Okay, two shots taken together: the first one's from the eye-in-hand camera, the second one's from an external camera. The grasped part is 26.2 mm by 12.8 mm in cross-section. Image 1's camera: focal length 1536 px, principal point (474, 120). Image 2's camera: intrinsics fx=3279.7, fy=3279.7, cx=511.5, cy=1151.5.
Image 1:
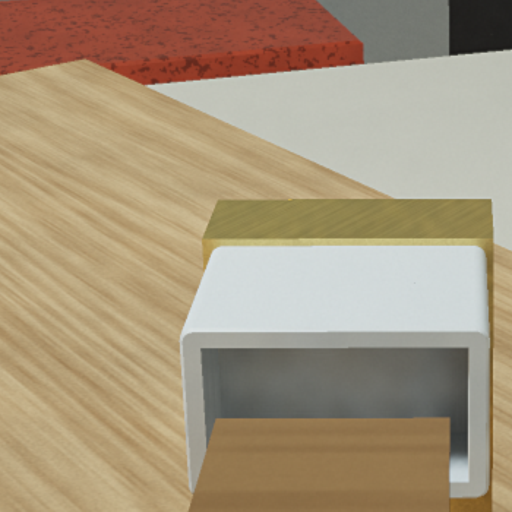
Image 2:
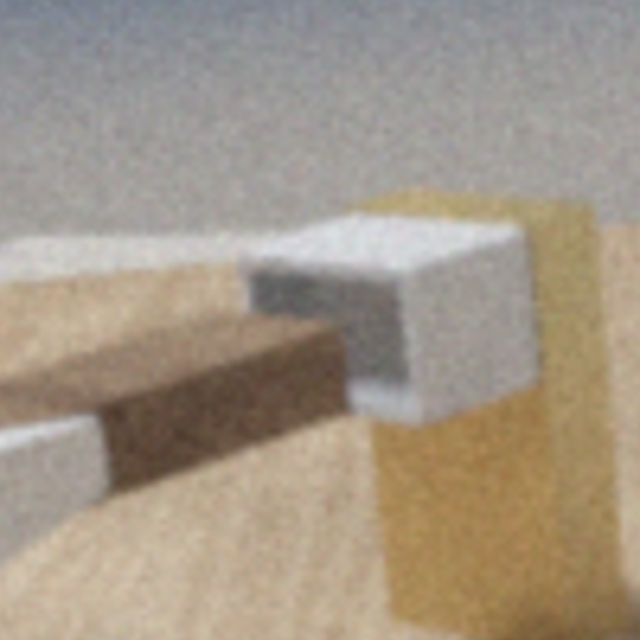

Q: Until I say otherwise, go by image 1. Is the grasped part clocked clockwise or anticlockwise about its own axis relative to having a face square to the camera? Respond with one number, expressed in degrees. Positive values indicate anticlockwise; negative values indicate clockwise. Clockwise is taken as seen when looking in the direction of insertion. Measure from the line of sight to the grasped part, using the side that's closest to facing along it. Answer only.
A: +9
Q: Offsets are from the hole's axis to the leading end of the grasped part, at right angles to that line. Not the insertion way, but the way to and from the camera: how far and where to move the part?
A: 0.9 mm closer to the camera
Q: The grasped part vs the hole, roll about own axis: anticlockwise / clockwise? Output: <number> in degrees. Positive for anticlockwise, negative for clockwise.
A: 0
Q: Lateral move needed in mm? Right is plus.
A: -0.6 mm
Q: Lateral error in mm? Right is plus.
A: 0.6 mm
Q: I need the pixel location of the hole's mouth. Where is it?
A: (336, 416)
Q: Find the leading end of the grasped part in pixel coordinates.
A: (334, 466)
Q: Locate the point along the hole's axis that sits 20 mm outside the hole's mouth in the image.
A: (322, 509)
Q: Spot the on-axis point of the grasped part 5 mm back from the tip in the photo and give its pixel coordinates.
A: (331, 490)
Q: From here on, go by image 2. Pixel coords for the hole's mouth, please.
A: (328, 337)
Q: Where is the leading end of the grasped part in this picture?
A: (284, 360)
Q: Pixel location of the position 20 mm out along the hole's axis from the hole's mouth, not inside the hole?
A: (230, 370)
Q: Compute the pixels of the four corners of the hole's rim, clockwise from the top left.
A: (246, 267), (399, 283), (413, 409), (262, 389)
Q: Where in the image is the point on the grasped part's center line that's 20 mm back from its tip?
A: (184, 394)
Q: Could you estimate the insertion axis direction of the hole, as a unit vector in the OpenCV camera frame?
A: [0.66, -0.39, 0.64]
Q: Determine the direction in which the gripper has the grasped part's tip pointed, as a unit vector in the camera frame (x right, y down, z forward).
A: [0.66, -0.39, 0.64]
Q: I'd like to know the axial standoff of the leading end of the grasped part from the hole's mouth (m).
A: 0.0097 m
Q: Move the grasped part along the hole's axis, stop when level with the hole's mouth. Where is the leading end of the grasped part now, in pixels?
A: (332, 344)
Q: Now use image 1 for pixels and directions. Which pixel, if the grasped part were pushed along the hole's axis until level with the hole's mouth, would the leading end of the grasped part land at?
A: (340, 423)
